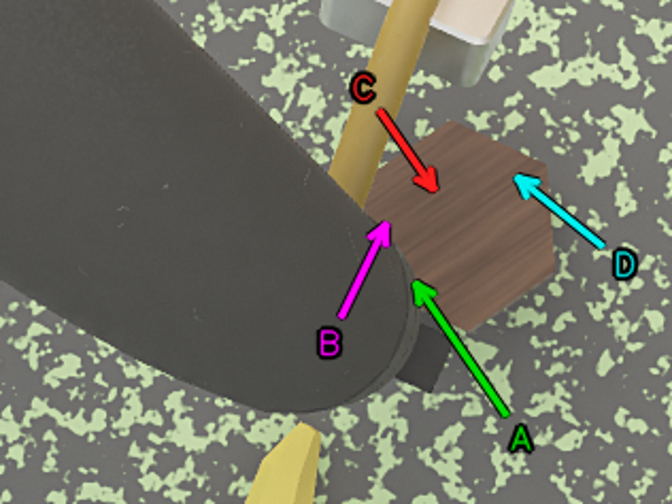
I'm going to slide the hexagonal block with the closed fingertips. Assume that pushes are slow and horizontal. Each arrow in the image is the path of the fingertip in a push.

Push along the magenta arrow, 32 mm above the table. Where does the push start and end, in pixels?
From (341, 316) to (385, 225)

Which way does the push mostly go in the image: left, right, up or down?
up

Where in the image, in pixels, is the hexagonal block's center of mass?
(460, 229)

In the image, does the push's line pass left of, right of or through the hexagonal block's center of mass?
Left of it

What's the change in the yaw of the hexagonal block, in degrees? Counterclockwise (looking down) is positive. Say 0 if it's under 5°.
-24
